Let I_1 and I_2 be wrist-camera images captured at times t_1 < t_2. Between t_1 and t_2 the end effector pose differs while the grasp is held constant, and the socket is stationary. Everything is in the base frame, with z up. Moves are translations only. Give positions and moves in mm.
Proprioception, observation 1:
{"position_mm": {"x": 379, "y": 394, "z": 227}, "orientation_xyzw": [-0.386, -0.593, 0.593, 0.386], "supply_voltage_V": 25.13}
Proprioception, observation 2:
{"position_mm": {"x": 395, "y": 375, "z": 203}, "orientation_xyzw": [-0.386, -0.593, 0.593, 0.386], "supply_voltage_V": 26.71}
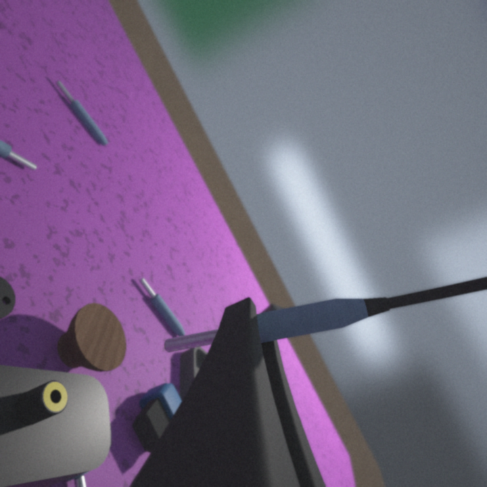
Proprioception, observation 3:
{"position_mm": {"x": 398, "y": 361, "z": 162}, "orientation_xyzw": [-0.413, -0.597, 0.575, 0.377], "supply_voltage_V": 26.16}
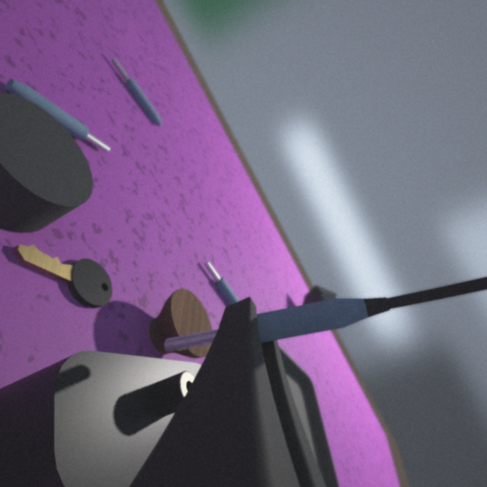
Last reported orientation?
[-0.413, -0.597, 0.575, 0.377]

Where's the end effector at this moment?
{"x": 398, "y": 361, "z": 162}

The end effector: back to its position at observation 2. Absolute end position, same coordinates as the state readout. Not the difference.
{"x": 395, "y": 375, "z": 203}
